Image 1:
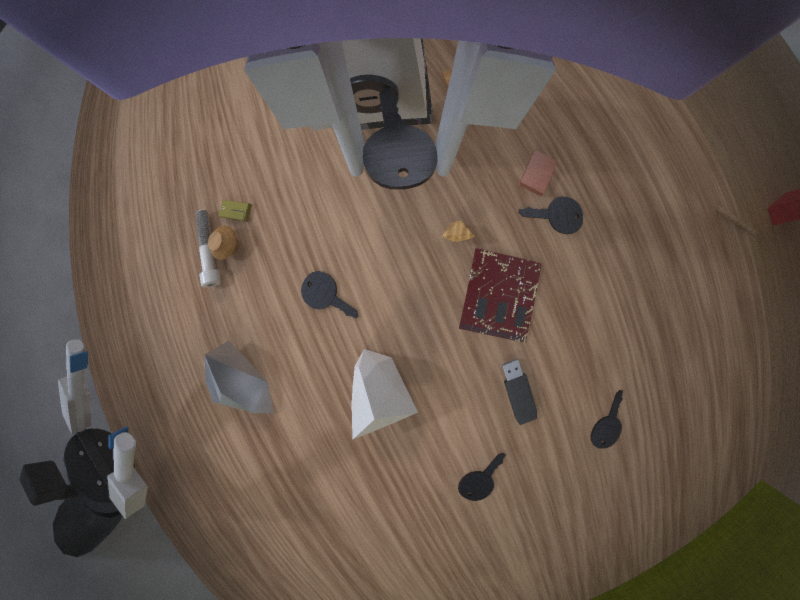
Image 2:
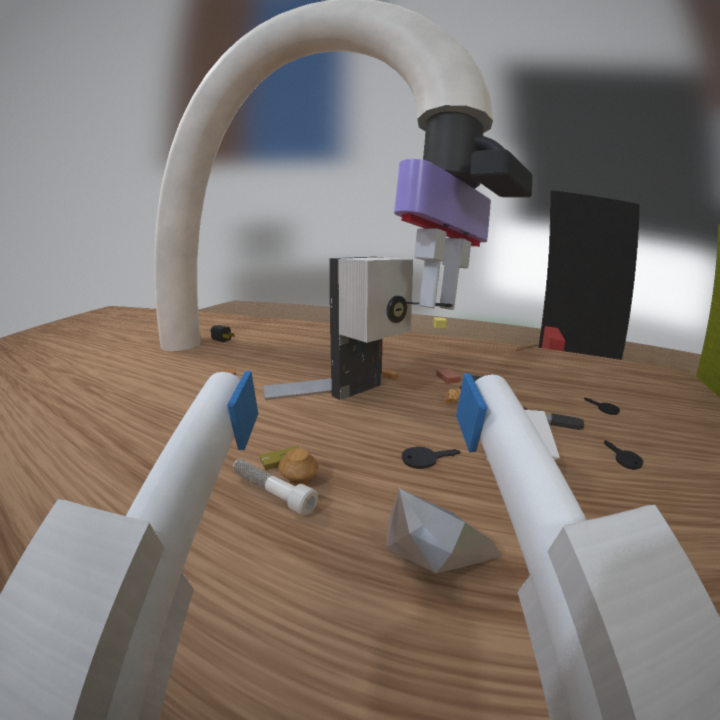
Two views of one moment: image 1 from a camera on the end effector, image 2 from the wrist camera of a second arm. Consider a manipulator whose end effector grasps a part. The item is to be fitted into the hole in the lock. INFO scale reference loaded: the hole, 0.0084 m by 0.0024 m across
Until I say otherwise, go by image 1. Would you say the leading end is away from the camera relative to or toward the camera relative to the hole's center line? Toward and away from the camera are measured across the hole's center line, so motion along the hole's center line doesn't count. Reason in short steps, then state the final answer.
Image 1: leading end at (387, 89), hole at (368, 98)
Image 2: leading end at (405, 302), hole at (398, 309)
Let g be the gap along the axis, d the offset away from image 1's camera, and s the offset to the right in image 1
s ≈ 8.2 mm
In image 1 it looks -4.4 mm out along the axis: 0.81 g + 0.59 d - 0.02 s = -4.4
In image 2 it looks -7.9 mm across the axis (down is positive): 1.0 d - 0.01 s = -7.9
Solving: g = 0.5 mm, d = -7.8 mm
Answer: toward
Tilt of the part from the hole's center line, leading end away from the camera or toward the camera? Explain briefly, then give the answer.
If it were straight, the part would be seen about 52° from end-on
It's seen about 46° from end-on
Its rear end leans 52 - 46 = 6° toward the camera, so its leading end points away from the camera
Answer: away
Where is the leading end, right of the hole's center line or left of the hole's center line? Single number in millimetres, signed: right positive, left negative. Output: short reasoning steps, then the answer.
Leading end at (387, 89), hole at (368, 98)
Gap along the axis ≈ 0.4 mm
Pushed straight in, it lands at (387, 88)
Its miss has a component of 18.9 px right
Scale that way ≈ 2.31 px/mm
Offset = 18.9 / 2.31 = 8.2 mm
Answer: 8.2
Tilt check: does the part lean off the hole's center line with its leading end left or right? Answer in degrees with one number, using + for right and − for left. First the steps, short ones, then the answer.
Leading end at (387, 89)
30 mm back along its center line: (397, 143)
If it were straight, that would be at (386, 148)
The difference has a component of 10.6 px right
At about 2.6 px/mm, that's 10.6 / 2.6 = 4.1 mm
Its rear end leans asin(4.1 / 30) = 8° that way, so its leading end points left
Answer: -8
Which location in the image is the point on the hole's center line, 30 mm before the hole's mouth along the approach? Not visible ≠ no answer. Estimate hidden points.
(366, 155)
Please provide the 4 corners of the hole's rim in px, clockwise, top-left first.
(358, 98), (377, 95), (378, 98), (359, 100)
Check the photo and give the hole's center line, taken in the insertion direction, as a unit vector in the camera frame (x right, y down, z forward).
[0.00, -1.00, -0.01]
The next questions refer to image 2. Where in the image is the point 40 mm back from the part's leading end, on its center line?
(442, 304)
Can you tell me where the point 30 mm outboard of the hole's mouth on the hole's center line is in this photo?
(423, 314)
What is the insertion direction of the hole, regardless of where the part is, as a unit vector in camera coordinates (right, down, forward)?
[-0.67, -0.24, 0.70]
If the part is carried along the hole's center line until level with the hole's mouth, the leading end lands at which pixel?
(405, 302)
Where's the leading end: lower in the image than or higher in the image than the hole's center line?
higher
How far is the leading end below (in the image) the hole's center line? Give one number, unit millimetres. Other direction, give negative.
-7.7
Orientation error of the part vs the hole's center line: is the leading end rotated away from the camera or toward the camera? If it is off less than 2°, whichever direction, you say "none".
toward
